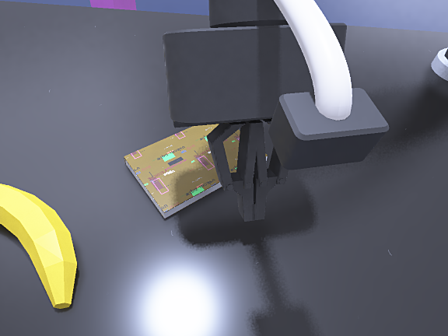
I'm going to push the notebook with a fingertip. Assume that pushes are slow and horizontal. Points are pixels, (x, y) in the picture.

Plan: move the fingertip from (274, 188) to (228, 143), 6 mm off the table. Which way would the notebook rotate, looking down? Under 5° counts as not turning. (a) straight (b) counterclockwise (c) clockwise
b
